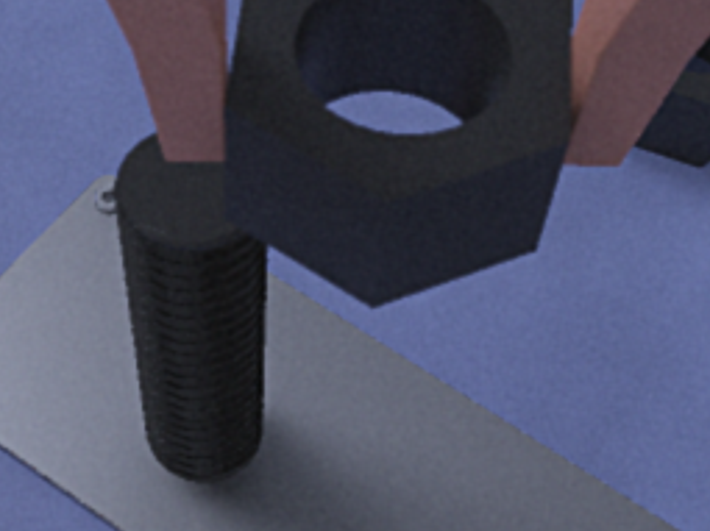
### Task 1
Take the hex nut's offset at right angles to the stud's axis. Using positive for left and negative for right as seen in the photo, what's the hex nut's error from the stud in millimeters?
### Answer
-22.2 mm

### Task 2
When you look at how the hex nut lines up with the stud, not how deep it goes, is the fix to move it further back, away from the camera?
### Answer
Yes

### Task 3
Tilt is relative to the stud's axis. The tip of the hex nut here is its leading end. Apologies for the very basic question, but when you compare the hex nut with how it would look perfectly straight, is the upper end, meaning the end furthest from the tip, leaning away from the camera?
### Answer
Yes

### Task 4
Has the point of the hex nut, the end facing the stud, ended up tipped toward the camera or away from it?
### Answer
Toward the camera
